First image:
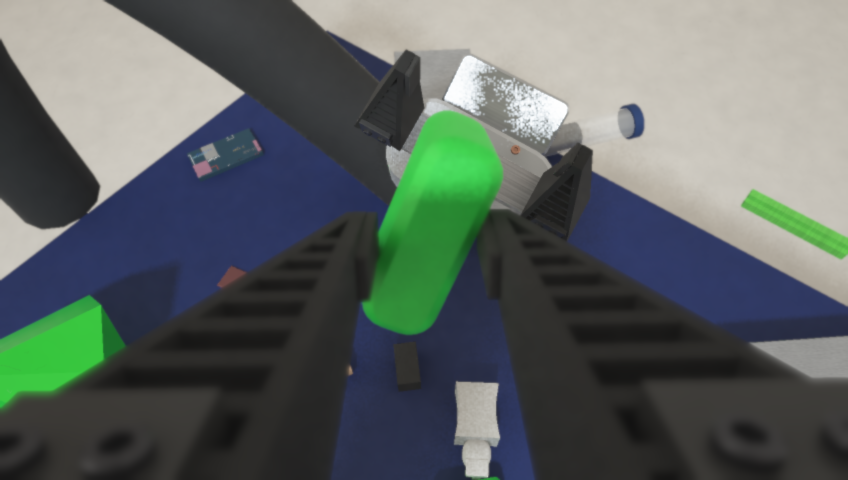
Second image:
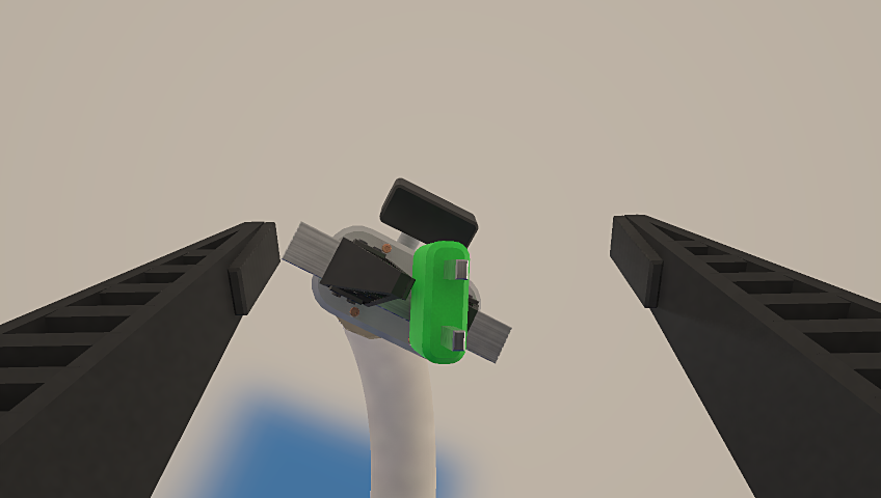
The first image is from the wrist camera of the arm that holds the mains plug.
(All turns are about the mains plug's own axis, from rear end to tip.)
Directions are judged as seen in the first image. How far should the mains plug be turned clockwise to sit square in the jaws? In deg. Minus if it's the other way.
-24
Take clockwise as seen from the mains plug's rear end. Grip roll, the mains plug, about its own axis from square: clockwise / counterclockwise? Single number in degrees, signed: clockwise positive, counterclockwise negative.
24
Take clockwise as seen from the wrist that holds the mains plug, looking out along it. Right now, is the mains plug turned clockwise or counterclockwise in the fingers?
Clockwise
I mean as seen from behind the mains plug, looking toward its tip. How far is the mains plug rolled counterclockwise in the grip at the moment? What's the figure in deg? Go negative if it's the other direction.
-24
